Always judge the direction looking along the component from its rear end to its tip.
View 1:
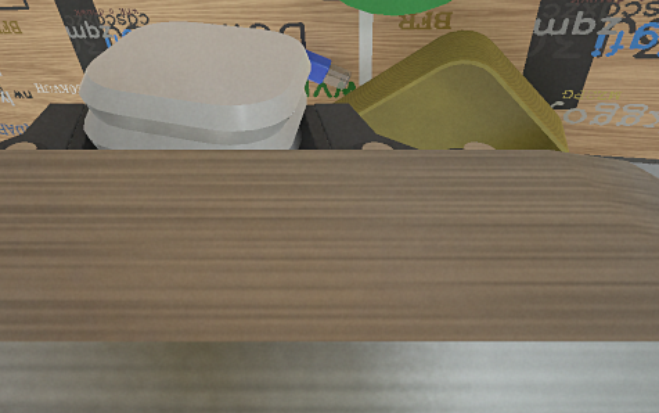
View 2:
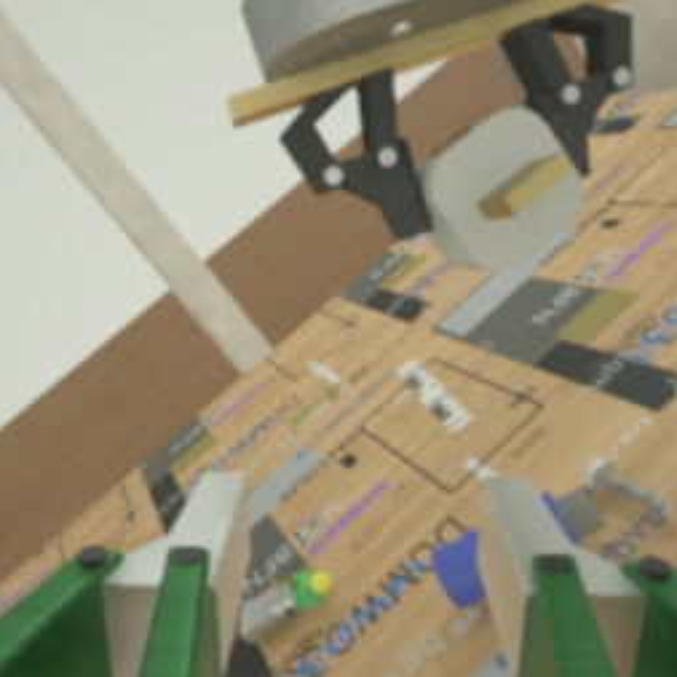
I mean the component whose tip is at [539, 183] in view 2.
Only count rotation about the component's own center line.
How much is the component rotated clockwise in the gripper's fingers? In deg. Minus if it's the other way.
18
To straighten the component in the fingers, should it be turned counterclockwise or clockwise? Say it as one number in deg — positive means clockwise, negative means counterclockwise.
-18
